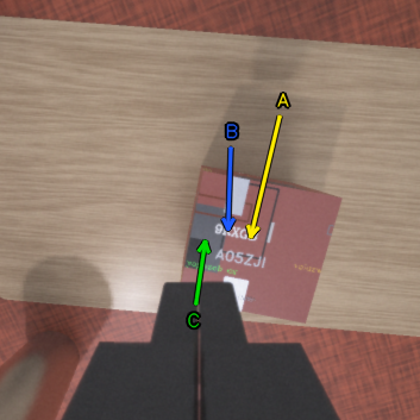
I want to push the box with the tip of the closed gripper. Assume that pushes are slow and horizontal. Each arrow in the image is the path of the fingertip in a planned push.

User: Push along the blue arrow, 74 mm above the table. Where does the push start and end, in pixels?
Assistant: From (230, 148) to (228, 228)

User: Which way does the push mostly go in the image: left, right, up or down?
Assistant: down

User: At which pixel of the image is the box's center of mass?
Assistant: (245, 231)

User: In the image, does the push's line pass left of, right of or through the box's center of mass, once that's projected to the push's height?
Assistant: Left of it

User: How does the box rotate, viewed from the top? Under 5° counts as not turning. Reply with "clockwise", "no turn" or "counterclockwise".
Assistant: counterclockwise
